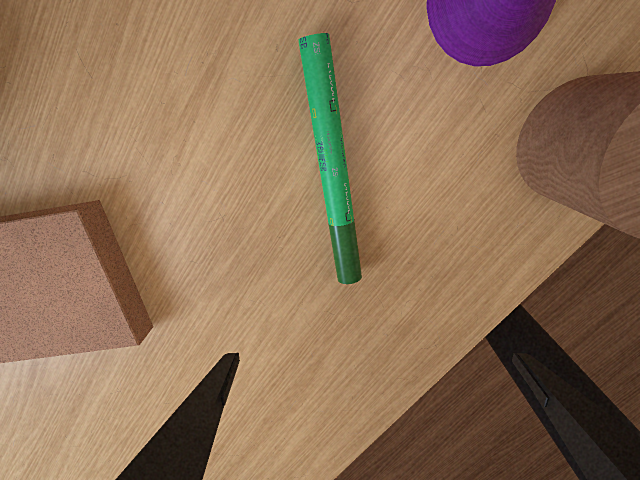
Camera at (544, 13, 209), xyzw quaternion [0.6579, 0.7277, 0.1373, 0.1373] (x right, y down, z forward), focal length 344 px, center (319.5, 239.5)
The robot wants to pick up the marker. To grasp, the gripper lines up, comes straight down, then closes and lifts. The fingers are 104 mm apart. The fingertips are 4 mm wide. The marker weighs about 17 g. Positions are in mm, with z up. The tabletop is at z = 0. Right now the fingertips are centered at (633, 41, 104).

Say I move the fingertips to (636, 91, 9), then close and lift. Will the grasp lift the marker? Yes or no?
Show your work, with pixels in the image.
Open fingertips: (351, 265) and (514, 264)
Their height above the table: 9 mm
Way in: a finger hits the marker at (348, 272).
Answer: No
